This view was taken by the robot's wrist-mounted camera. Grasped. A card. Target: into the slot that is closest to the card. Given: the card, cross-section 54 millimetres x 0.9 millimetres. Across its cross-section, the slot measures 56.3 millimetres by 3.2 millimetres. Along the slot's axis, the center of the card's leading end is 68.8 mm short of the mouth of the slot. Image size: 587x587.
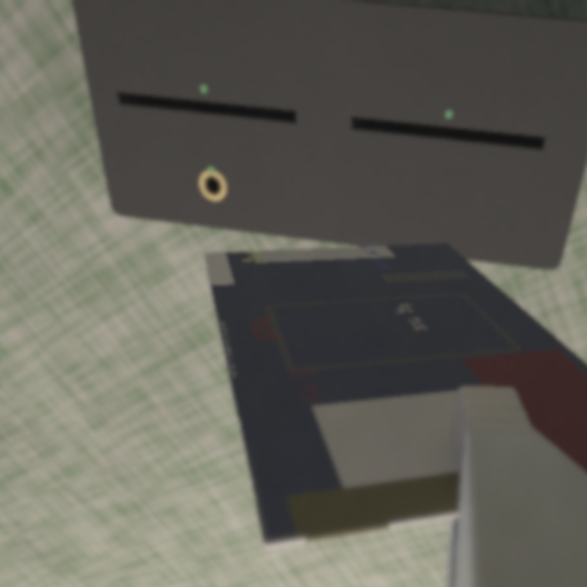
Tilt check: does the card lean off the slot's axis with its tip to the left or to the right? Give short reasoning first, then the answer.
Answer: Tip at [331, 249]
50 mm back along its center line: [405, 355]
If it were straight, that would be at [256, 350]
The difference has a component of 141.9 px to the right
At about 6.38 px/mm, that's 141.9 / 6.38 = 22.2 mm
Its rear end leans asin(22.2 / 50) = 26° that way, so its tip points to the left
Final answer: left
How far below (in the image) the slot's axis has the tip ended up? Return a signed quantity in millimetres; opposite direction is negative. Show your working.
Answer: Tip at [331, 249], slot at [446, 132]
Gap along the axis ≈ 68.8 mm
Pushed straight in, it lands at [383, 180]
Its miss has a component of 49.9 px toward the bottom of the picture
Scale that way ≈ 3.71 px/mm
Offset = 49.9 / 3.71 = 13.5 mm
Final answer: 13.5
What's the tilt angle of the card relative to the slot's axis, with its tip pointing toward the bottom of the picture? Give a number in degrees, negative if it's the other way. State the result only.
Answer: -2
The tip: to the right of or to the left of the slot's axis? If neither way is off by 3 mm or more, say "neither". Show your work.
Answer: Tip at [331, 249], slot at [446, 132]
Gap along the axis ≈ 68.8 mm
Pushed straight in, it lands at [383, 180]
Its miss has a component of 61.7 px to the left
Scale that way ≈ 3.33 px/mm
Offset = 61.7 / 3.33 = 18.5 mm
Final answer: left
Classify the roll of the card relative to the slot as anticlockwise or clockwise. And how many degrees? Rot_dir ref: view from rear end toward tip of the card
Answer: 1° anticlockwise
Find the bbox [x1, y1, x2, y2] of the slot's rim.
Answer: [351, 116, 546, 149]
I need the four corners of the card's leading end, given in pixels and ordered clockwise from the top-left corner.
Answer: [210, 252], [441, 243], [441, 247], [210, 256]
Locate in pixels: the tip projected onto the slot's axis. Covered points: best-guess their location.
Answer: [419, 186]
